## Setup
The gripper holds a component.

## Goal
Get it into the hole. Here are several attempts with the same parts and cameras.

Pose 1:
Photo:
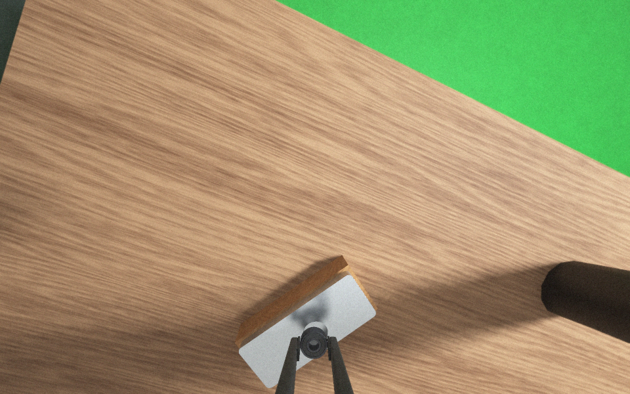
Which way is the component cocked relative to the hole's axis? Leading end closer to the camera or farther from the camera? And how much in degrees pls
8° farther
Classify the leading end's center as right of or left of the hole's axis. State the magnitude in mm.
2.1 mm left
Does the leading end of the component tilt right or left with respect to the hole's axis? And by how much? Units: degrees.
4° right
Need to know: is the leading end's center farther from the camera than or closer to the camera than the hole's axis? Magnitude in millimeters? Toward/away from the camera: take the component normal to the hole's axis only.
3.7 mm closer
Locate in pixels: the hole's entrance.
[315, 333]
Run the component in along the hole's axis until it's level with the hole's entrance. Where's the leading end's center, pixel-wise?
[312, 329]
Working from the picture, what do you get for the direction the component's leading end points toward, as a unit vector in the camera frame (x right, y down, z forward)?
[-0.01, 0.01, 1.00]

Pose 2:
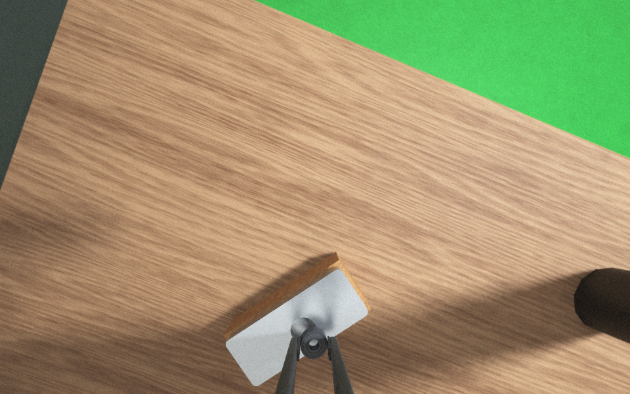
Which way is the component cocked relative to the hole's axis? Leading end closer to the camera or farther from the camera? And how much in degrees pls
7° farther
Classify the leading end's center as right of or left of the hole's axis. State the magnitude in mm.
7.9 mm right
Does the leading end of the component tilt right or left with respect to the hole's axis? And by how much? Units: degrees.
7° left
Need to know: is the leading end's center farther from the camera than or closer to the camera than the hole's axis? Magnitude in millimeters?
4.3 mm farther
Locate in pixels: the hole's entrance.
[303, 330]
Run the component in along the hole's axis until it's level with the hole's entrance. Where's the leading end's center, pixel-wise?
[313, 335]
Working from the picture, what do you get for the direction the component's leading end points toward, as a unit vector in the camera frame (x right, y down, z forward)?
[-0.14, 0.08, 0.99]

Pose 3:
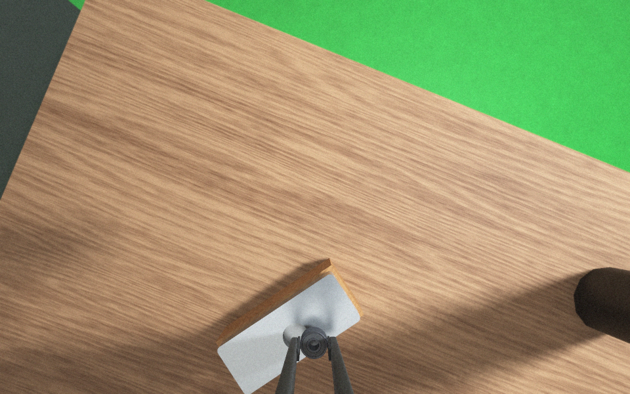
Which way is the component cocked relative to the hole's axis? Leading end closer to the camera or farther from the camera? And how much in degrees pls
1° farther
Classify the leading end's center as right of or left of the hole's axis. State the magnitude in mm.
14.7 mm right
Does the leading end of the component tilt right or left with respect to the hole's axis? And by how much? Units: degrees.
2° right
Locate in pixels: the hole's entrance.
[295, 336]
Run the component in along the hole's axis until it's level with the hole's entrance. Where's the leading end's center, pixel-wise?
[314, 336]
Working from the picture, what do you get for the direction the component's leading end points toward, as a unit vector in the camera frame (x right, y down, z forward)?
[0.03, 0.03, 1.00]

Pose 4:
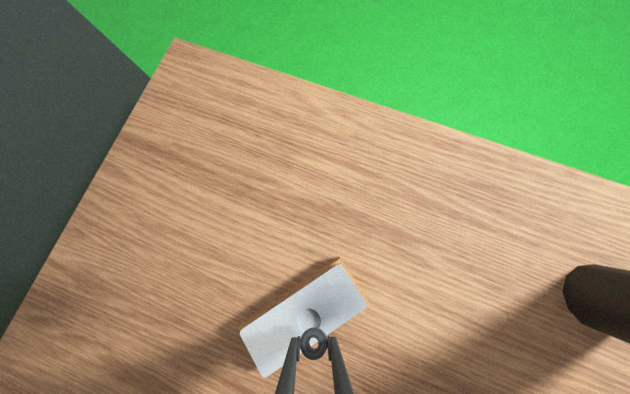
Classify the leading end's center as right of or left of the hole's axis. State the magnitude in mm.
7.6 mm right
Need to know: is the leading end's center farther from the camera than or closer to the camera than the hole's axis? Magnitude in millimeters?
5.6 mm farther
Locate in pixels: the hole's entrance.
[309, 321]
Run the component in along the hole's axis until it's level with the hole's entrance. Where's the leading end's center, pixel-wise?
[316, 329]
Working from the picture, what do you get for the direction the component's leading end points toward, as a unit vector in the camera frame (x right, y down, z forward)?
[0.14, 0.42, 0.90]

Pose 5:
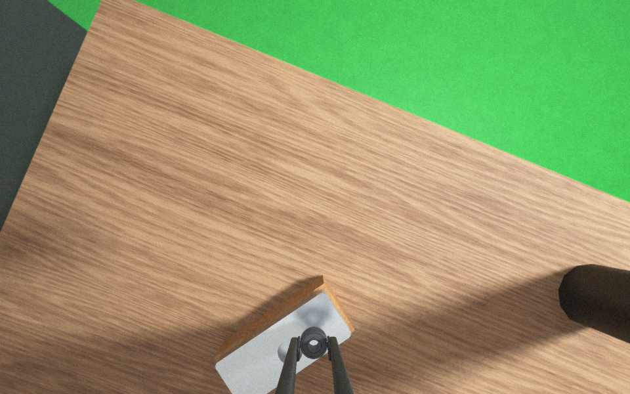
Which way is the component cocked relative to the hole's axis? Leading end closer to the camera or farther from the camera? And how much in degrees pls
0°
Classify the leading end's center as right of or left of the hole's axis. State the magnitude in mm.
18.6 mm right
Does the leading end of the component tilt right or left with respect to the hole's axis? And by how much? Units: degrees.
1° left
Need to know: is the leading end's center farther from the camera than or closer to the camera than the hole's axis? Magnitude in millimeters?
20.3 mm closer
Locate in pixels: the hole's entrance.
[290, 351]
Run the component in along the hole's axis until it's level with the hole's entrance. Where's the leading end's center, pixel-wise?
[313, 329]
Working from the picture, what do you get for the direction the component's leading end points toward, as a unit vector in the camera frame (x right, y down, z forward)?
[-0.03, 0.03, 1.00]

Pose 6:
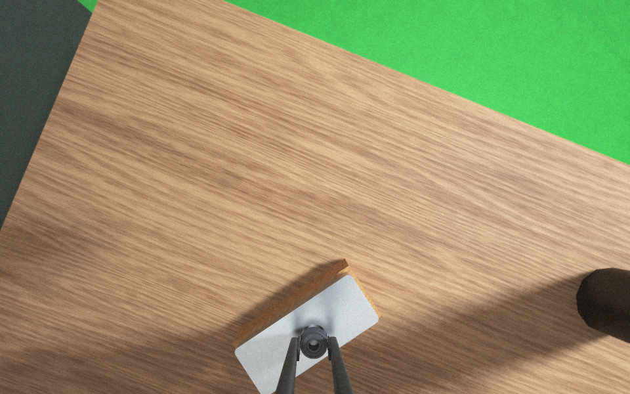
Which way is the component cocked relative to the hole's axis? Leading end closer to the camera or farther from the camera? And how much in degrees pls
0°
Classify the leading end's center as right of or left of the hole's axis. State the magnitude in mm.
0.0 mm
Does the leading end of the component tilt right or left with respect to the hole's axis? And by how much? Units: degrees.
0°
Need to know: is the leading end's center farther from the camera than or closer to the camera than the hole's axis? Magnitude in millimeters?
0.0 mm
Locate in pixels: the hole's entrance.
[313, 337]
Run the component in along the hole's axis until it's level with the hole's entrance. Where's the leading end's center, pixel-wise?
[313, 337]
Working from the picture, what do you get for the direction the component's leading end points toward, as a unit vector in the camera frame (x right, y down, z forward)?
[-0.01, 0.01, 1.00]

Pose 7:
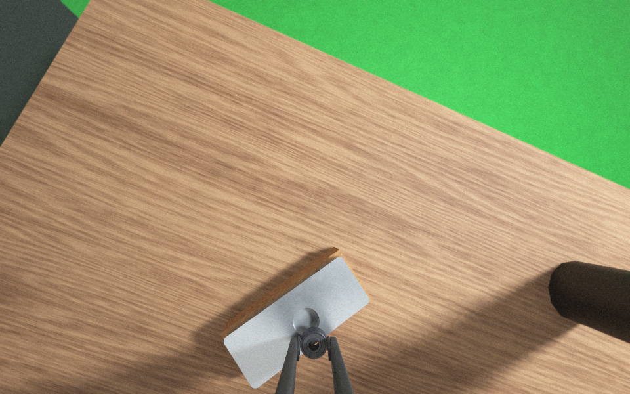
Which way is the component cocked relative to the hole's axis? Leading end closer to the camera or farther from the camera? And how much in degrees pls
4° closer
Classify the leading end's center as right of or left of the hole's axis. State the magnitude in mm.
3.1 mm right
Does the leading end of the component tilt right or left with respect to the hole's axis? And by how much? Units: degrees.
6° right
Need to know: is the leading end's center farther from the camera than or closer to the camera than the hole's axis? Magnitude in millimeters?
14.4 mm farther
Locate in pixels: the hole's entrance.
[306, 321]
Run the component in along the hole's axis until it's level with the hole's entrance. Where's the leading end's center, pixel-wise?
[313, 339]
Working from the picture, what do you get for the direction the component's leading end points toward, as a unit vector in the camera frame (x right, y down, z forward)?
[-0.01, 0.01, 1.00]

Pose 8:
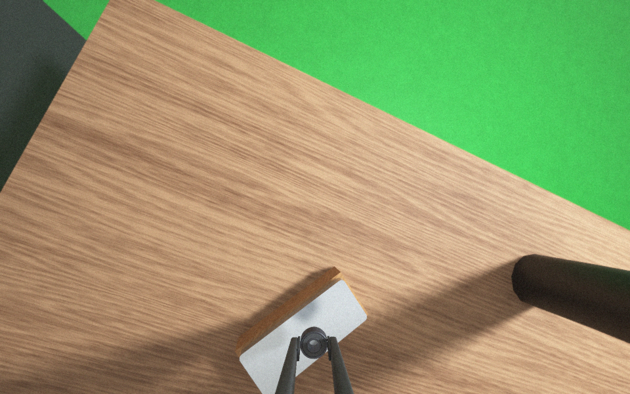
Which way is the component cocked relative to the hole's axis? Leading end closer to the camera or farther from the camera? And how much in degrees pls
0°
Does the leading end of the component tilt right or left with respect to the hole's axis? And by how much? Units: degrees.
9° right
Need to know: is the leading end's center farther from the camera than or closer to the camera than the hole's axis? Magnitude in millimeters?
13.1 mm closer
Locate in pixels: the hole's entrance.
[312, 338]
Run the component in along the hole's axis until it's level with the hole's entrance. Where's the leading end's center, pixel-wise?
[308, 323]
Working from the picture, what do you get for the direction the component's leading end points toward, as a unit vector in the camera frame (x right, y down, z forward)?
[-0.01, 0.01, 1.00]
